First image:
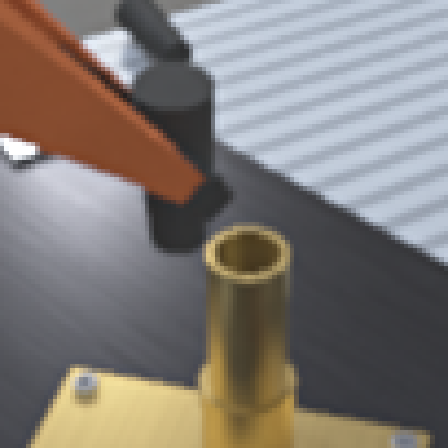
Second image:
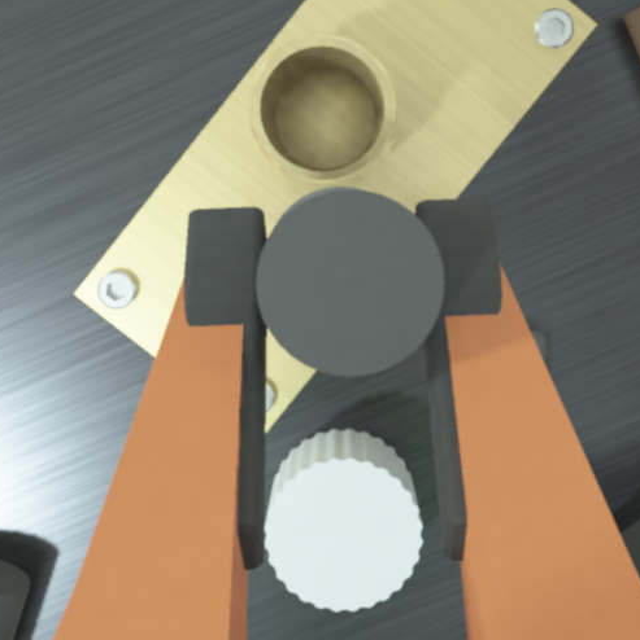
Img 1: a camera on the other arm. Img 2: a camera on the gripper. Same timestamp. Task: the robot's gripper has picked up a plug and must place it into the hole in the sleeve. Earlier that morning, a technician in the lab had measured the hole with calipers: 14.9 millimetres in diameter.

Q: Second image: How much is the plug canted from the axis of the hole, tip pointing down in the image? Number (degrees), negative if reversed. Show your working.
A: Tip at [333, 245]
30 mm back along its center line: [347, 275]
If it were straight, that would be at [332, 271]
The difference has a component of 4.0 px down in the image
At about 11.48 px/mm, that's 4.0 / 11.48 = 0.3 mm
Its upper end leans asin(0.3 / 30) = 1° that way, so its tip points up in the image
Final answer: -1
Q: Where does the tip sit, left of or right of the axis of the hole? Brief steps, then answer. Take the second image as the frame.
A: Tip at [333, 245], hole at [322, 109]
Gap along the axis ≈ 10.0 mm
Pushed straight in, it lands at [333, 238]
Its miss has a component of 11.3 px right
Scale that way ≈ 8.35 px/mm
Offset = 11.3 / 8.35 = 1.4 mm
Final answer: Right
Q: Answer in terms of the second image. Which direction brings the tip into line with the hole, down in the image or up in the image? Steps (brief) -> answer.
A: Tip at [333, 245], hole at [322, 109]
Gap along the axis ≈ 10.0 mm
Pushed straight in, it lands at [333, 238]
Its miss has a component of 129.7 px down in the image
Scale that way ≈ 8.37 px/mm
Offset = 129.7 / 8.37 = 15.5 mm
Final answer: Up
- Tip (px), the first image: [179, 236]
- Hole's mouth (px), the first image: [247, 252]
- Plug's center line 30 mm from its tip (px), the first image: [174, 111]
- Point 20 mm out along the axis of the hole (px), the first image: [247, 173]
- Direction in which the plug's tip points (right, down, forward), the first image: [-0.06, 0.76, 0.65]
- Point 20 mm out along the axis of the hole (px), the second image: [319, 101]
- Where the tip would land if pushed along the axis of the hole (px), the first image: [180, 275]
